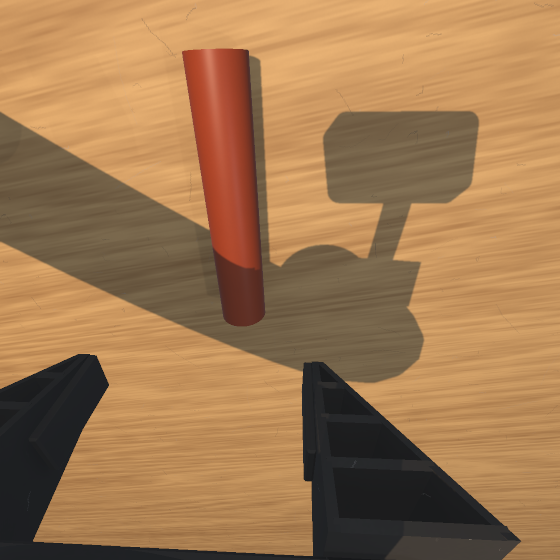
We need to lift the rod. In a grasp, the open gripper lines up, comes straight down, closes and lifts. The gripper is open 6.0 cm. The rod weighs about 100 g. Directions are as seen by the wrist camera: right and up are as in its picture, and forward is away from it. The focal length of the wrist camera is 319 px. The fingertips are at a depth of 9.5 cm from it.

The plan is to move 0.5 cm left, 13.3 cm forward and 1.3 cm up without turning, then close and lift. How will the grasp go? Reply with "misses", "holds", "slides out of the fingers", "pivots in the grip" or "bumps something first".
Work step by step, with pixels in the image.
Open fingertips: (199, 300) and (282, 302)
Their height above the table: 1.3 cm
Way in: clear.
The fingers overlap it by 1.8 cm from their tips.
Width at the pads: 3.0 cm
Once gripped, the pads press on it head-on.
Weight: about 100 g
Center of mass: (233, 210), 6.9 cm horizontally from the middle of where it's gripped
The pads can hold that.
Answer: holds
